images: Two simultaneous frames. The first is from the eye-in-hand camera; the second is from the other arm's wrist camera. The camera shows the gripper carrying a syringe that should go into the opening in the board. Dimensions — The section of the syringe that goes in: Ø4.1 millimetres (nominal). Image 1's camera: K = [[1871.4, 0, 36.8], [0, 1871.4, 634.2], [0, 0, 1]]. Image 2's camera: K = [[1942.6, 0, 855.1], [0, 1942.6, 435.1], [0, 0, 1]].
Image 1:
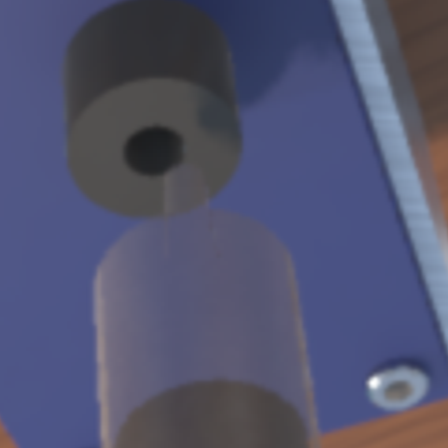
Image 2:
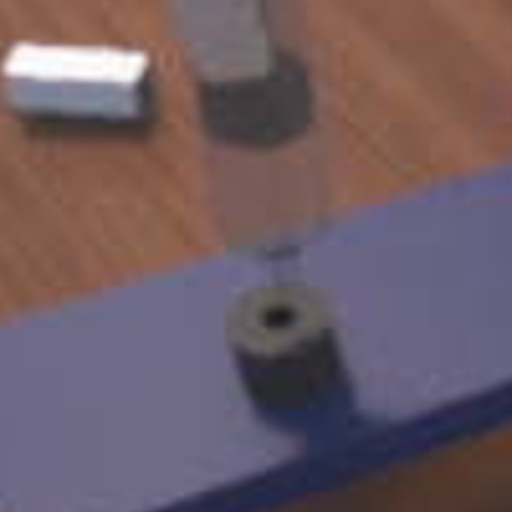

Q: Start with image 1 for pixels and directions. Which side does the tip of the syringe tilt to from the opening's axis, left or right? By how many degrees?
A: 0°
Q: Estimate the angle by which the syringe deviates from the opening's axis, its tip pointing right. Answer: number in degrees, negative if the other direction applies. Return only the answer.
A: 0
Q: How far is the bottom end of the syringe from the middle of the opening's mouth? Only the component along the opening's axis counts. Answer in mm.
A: 6.4 mm
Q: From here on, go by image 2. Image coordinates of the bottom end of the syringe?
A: (288, 292)
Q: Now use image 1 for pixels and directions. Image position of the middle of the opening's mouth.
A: (154, 151)
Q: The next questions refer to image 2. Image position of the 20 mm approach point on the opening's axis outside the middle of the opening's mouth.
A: (253, 208)
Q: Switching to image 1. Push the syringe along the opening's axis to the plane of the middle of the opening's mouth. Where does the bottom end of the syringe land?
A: (178, 128)
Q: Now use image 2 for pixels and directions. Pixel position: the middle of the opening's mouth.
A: (279, 317)
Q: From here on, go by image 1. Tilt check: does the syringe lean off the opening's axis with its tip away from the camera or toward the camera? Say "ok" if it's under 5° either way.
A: ok
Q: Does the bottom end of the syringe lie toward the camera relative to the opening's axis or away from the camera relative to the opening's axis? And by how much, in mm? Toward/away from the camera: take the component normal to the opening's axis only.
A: 2.1 mm toward
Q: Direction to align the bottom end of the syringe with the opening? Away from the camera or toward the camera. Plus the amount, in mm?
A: 2.1 mm away
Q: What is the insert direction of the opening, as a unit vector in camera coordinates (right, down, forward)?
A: [-0.03, -0.81, 0.59]
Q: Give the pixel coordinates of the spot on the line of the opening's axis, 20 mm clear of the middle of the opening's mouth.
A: (170, 323)
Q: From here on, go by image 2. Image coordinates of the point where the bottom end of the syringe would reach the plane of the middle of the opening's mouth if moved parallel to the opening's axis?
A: (295, 325)
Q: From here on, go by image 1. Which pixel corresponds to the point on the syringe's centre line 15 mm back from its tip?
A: (196, 307)
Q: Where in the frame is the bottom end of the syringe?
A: (183, 180)
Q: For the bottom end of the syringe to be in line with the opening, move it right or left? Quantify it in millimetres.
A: 2.1 mm left
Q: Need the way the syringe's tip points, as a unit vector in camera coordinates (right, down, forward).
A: [-0.01, -0.78, 0.62]
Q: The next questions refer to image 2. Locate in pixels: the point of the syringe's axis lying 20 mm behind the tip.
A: (269, 177)
